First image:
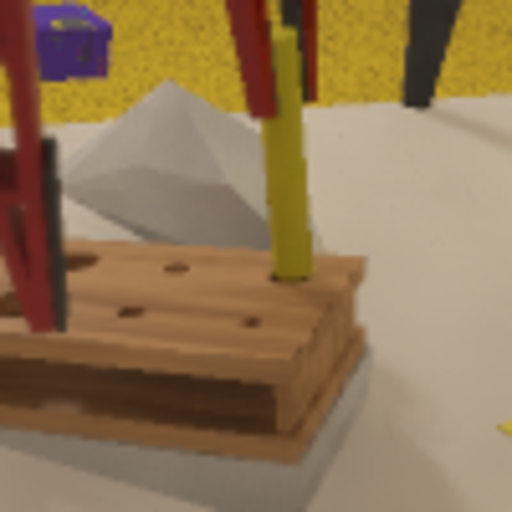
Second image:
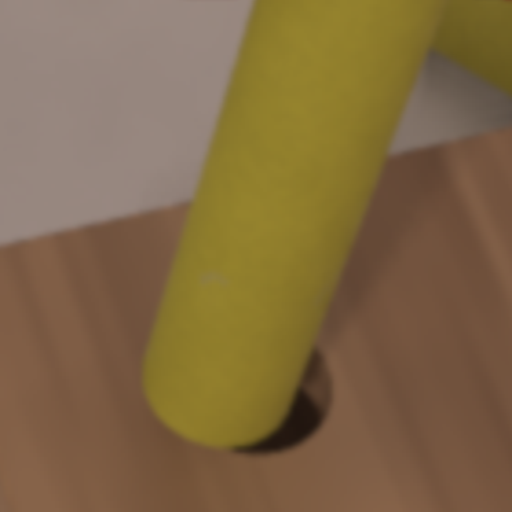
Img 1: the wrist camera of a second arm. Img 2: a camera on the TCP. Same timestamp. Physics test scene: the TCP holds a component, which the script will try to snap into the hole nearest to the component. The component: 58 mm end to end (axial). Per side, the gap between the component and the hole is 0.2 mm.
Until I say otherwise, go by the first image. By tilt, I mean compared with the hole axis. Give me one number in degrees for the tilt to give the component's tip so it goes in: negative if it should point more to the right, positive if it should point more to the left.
+2.8°

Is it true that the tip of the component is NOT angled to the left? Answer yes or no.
yes

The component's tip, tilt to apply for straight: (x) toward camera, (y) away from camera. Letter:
x

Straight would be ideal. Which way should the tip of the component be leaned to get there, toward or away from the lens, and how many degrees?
Toward the lens, 4.6°

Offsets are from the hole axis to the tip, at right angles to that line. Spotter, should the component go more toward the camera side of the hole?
Yes

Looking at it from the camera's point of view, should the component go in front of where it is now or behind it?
front
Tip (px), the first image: [293, 271]
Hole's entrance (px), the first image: [288, 276]
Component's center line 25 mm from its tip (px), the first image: [285, 173]
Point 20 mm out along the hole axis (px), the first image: [286, 196]
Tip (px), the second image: [217, 380]
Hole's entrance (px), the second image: [253, 384]
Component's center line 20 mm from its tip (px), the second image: [278, 202]
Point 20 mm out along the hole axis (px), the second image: [286, 207]
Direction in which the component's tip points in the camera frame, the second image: [-0.10, 0.58, 0.81]
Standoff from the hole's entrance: 1 mm
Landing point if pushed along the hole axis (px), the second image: [216, 385]
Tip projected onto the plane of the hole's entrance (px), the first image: [293, 273]
